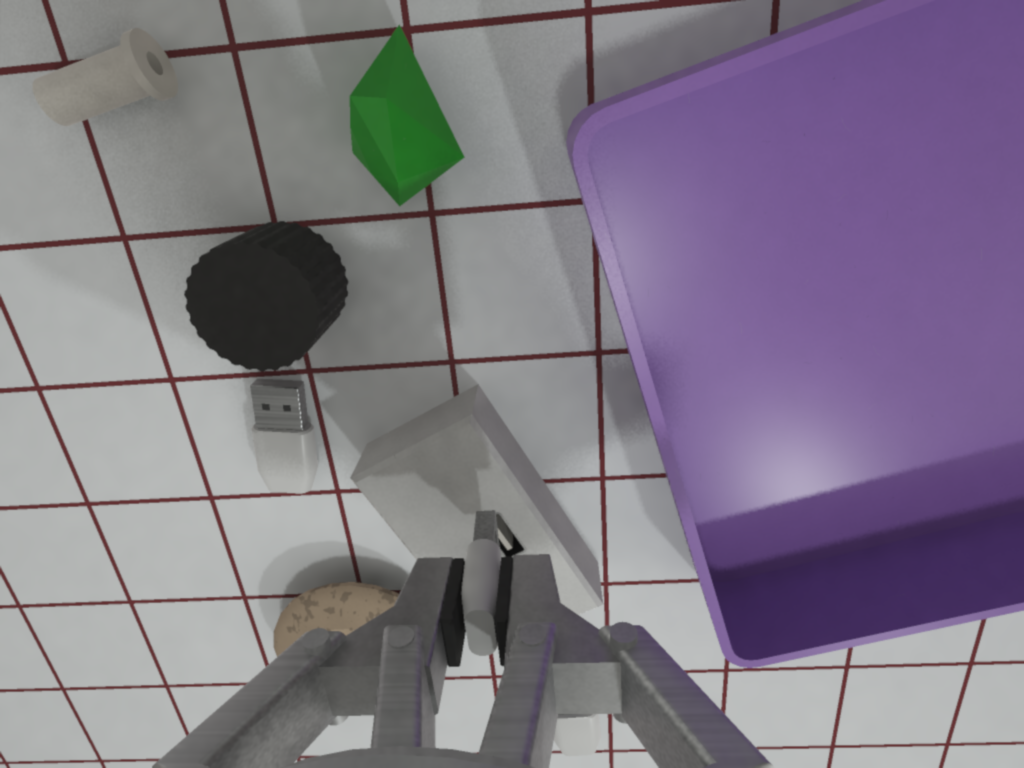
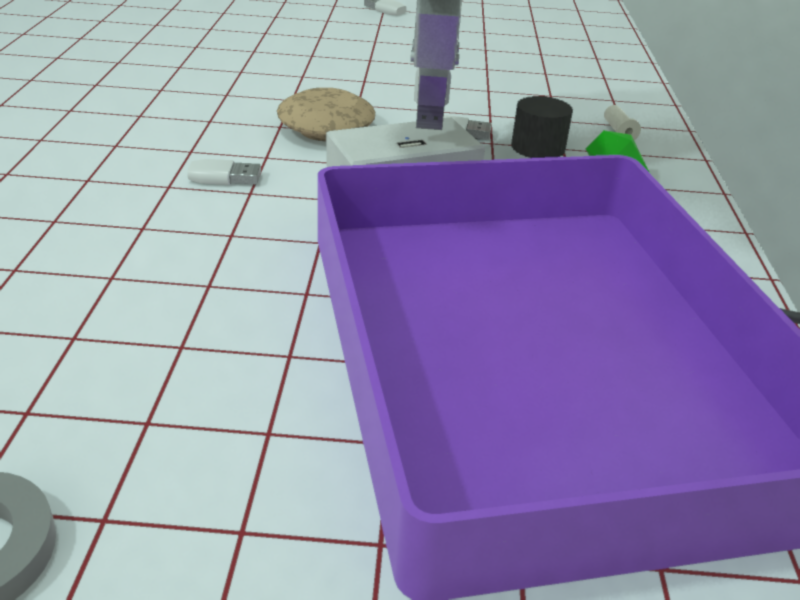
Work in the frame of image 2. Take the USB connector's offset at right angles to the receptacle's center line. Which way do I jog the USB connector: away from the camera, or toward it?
toward

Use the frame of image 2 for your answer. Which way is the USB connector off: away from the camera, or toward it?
away

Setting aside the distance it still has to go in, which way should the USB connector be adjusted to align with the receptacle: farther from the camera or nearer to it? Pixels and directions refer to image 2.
Nearer

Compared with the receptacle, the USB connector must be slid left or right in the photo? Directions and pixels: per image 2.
Left

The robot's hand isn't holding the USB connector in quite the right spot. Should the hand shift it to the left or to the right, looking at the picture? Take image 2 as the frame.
It should shift it to the left.

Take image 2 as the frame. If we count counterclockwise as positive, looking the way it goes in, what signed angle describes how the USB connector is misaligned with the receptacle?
-26°

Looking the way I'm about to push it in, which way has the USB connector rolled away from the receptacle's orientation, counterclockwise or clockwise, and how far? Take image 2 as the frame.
Clockwise, 26°.
